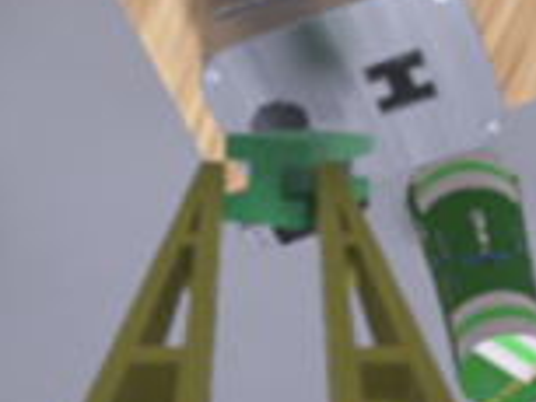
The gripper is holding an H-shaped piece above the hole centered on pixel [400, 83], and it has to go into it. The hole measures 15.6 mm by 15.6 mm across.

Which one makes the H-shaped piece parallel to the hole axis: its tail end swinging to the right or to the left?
right

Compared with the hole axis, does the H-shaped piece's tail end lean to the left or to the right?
left

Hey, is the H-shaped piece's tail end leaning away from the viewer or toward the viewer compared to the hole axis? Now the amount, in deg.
toward, 35 degrees

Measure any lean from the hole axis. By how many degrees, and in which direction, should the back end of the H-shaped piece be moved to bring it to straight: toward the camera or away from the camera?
35°, away from the camera

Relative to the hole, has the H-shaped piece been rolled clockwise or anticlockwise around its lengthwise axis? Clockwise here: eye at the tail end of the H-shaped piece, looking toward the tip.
clockwise

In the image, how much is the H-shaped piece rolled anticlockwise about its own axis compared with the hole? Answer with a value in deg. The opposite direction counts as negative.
-23

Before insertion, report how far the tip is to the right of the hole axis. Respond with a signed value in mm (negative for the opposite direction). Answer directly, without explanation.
-18

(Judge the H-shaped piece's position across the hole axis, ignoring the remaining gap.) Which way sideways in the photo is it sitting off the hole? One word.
left

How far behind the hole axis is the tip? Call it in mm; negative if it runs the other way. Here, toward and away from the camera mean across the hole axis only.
5

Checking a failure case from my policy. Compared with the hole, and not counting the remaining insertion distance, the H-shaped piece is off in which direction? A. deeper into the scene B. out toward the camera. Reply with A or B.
A
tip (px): (340, 162)
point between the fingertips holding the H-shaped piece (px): (269, 172)
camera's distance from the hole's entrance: 29.2 cm
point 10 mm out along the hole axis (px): (405, 103)
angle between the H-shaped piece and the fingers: 30 degrees
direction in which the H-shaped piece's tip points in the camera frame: [0.22, 0.10, 0.97]
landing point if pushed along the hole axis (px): (335, 108)
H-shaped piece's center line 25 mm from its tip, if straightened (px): (347, 227)
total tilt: 36 degrees
